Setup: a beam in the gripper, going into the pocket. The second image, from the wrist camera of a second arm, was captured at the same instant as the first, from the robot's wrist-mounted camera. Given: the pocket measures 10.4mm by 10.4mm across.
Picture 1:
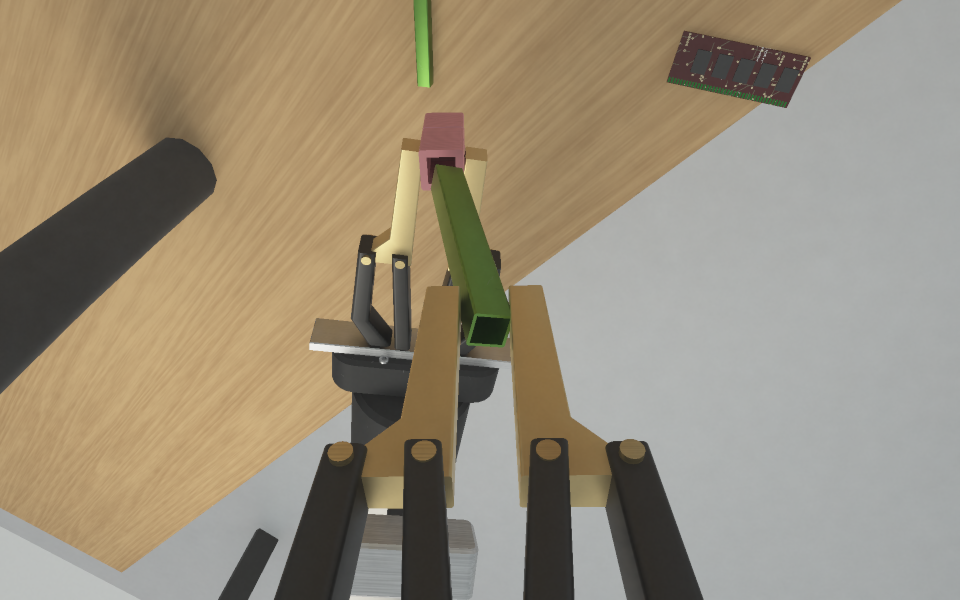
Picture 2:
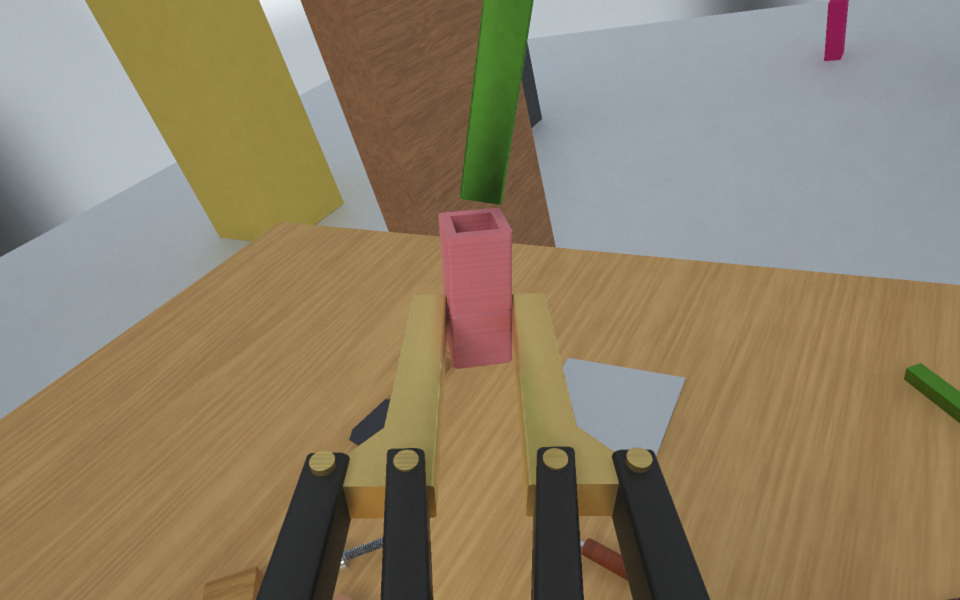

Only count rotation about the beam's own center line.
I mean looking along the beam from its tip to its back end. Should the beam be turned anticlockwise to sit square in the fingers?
No
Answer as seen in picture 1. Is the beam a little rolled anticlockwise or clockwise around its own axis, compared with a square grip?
Clockwise
